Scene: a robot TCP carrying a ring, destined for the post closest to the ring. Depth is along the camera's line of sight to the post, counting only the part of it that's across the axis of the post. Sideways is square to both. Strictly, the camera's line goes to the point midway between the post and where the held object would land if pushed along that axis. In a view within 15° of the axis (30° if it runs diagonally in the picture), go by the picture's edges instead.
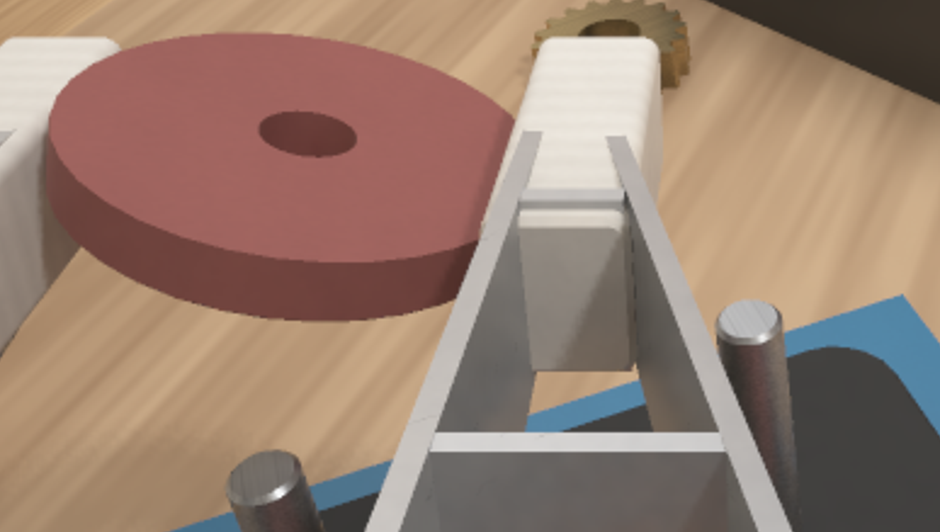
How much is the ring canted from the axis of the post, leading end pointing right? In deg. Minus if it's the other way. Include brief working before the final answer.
Leading end at (300, 190)
10 mm back along its center line: (316, 79)
If it were straight, that would be at (266, 84)
The difference has a component of 48.4 px right
At about 13.58 px/mm, that's 48.4 / 13.58 = 3.6 mm
Its top leans asin(3.6 / 10) = 21° that way, so its leading end points left
Answer: -21

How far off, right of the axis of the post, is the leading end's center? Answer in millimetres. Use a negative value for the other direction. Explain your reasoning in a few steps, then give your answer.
Leading end at (300, 190), post at (261, 473)
Gap along the axis ≈ 20.8 mm
Pushed straight on, it lands at (360, 381)
Its miss has a component of 122.7 px right
Scale that way ≈ 12.52 px/mm
Offset = 122.7 / 12.52 = 9.8 mm
Answer: 9.8

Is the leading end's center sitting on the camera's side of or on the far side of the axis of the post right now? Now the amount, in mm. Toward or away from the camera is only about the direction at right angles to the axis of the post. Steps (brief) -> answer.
Leading end at (300, 190), post at (261, 473)
Gap along the axis ≈ 20.8 mm
Pushed straight on, it lands at (360, 381)
Its miss has a component of 50.7 px away from the camera
Scale that way ≈ 7.69 px/mm
Offset = 50.7 / 7.69 = 6.6 mm
Answer: 6.6 mm to the far side

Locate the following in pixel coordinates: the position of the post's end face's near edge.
(267, 494)

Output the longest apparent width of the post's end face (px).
68

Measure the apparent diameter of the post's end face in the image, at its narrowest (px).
42

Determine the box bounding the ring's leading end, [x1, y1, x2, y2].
[45, 85, 527, 323]

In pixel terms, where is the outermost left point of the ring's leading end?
(46, 194)

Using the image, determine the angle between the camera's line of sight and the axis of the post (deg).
48

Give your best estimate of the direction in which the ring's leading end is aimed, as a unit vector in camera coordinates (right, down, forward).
[-0.25, 0.88, 0.41]
